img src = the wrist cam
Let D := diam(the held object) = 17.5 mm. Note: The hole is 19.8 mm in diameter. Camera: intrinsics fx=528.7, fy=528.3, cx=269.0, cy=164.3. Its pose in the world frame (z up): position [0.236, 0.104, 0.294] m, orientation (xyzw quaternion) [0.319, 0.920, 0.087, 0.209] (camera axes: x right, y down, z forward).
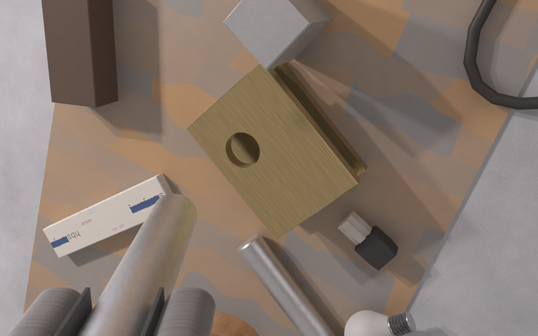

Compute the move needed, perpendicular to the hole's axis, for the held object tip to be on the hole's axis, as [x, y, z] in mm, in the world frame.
[4.4, -5.1, 0.0]

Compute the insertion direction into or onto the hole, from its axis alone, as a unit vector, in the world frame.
[0.00, 0.00, -1.00]

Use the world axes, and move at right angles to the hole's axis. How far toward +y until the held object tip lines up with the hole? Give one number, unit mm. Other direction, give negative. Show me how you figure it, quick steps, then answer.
Move to the right ≈ -6.6 mm, along [-0.75, 0.66, 0.00]
Move toward the bottom of the picture ≈ -0.9 mm, along [0.66, 0.75, 0.00]
y: -6.6 × 0.66 + -0.9 × 0.75 = -5.0 mm
Answer: -5.0

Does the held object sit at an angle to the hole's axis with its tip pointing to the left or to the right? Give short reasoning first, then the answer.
Tip at (175, 213)
50 mm back along its center line: (146, 276)
If it were straight, that would be at (94, 276)
The difference has a component of 48.0 px to the right
At about 2.92 px/mm, that's 48.0 / 2.92 = 16.4 mm
Its rear end leans asin(16.4 / 50) = 19° that way, so its tip points to the left
Answer: Left

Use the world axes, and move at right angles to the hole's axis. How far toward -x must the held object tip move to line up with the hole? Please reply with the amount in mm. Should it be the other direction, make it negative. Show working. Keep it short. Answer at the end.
Move to the right ≈ -6.6 mm, along [-0.75, 0.66, 0.00]
Move toward the bottom of the picture ≈ -0.9 mm, along [0.66, 0.75, 0.00]
x: -6.6 × -0.75 + -0.9 × 0.66 = 4.4 mm
Answer: -4.4

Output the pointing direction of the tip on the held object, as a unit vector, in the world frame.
[0.27, -0.19, -0.94]

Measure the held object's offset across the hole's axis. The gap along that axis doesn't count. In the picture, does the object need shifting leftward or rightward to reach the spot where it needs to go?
It needs shifting leftward.
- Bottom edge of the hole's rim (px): (242, 167)
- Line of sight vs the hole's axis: 27°
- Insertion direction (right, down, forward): [0.33, -0.29, 0.90]
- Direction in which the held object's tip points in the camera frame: [0.00, -0.28, 0.96]
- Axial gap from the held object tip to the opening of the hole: 86.0 mm
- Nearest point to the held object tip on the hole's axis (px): (160, 209)
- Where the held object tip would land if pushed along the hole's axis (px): (254, 153)
